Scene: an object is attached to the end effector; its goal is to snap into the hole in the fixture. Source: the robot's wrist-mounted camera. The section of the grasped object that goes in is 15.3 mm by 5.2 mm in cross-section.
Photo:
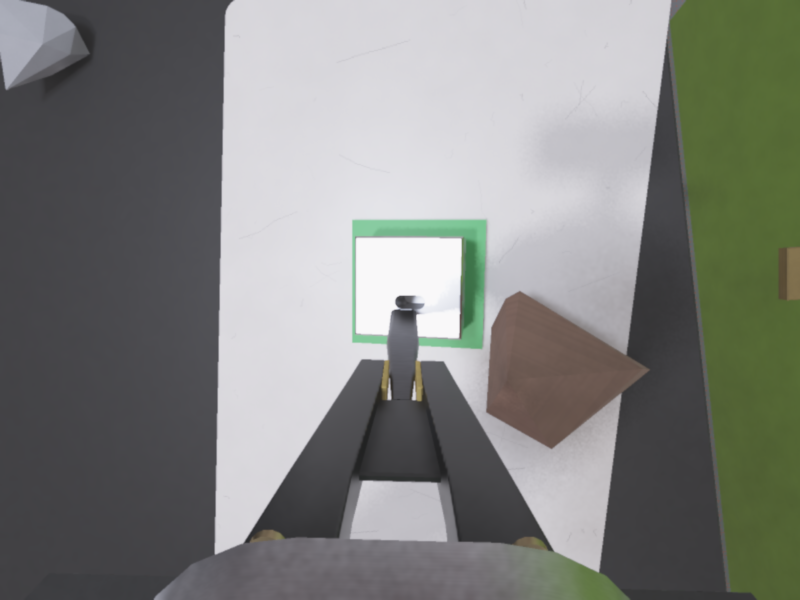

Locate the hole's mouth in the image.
(409, 302)
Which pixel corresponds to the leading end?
(403, 311)
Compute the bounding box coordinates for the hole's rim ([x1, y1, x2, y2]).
[394, 294, 425, 309]
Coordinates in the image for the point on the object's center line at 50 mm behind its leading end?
(403, 338)
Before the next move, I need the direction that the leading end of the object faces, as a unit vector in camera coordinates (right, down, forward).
[0.01, -0.23, 0.97]
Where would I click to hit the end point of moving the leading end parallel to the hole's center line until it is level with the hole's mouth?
(403, 311)
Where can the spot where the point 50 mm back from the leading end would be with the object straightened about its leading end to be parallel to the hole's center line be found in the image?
(385, 324)
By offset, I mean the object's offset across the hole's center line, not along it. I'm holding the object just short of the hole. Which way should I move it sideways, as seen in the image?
Right.
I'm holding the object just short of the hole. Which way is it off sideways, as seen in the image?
Left.
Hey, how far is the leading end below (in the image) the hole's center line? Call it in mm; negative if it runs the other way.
6
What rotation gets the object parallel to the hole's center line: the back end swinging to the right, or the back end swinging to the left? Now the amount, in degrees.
Left, 10 degrees
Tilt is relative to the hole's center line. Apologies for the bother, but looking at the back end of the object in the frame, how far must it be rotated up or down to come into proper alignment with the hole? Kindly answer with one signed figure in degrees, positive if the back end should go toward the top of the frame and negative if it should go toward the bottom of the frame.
+8°
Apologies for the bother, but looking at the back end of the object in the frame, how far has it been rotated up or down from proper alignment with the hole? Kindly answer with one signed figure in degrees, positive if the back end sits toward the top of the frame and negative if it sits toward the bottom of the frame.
-8°
